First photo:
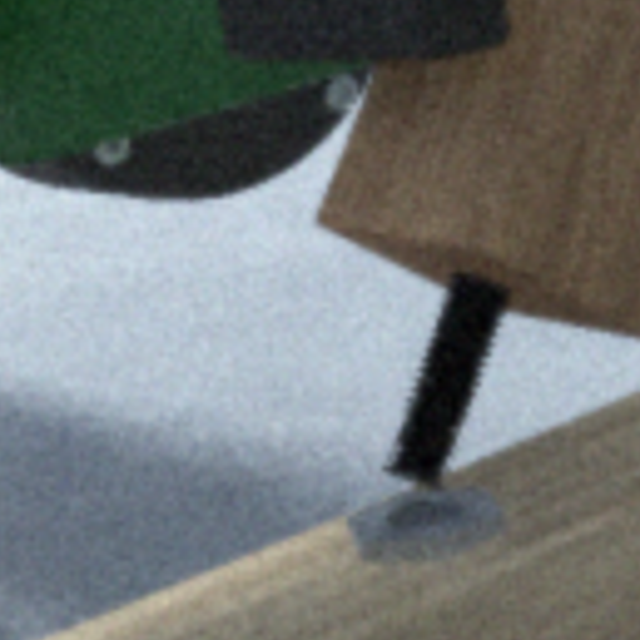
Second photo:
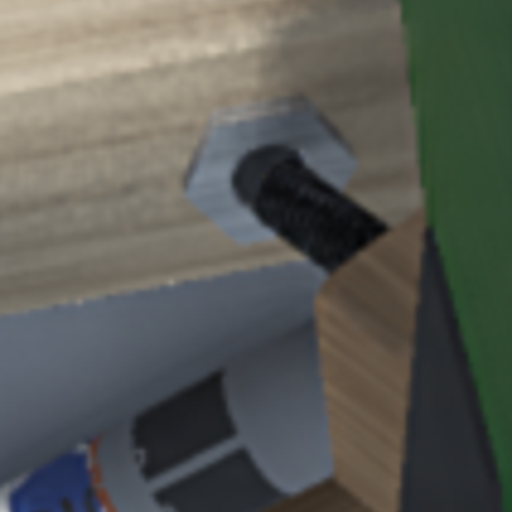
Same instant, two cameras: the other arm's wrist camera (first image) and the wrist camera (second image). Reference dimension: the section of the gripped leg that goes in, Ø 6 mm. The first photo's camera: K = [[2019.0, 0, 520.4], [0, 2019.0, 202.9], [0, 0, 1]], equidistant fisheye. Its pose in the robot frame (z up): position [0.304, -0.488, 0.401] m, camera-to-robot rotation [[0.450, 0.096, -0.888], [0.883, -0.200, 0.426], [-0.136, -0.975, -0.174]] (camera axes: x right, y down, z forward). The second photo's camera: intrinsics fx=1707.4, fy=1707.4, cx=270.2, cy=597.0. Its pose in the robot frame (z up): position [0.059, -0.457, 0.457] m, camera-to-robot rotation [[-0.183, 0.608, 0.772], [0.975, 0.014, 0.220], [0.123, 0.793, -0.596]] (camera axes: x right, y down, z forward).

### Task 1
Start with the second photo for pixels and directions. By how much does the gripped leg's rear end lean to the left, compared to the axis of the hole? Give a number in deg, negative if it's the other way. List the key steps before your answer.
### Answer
Tip at (276,189)
10 mm back along its center line: (359,251)
If it were straight, that would be at (292,272)
The difference has a component of 71.0 px to the right
At about 12.73 px/mm, that's 71.0 / 12.73 = 5.6 mm
Its rear end leans asin(5.6 / 10) = 34° that way, so its tip points to the left
So: -34
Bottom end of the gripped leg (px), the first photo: (412,481)
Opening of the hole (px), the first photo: (424,513)
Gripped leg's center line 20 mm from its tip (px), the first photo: (487,269)
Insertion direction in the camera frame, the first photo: [0.14, 0.98, 0.17]
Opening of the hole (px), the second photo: (270,179)
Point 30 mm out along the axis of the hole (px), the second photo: (321,445)
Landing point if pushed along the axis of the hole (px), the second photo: (272,167)
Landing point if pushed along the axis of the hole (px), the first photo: (417,510)
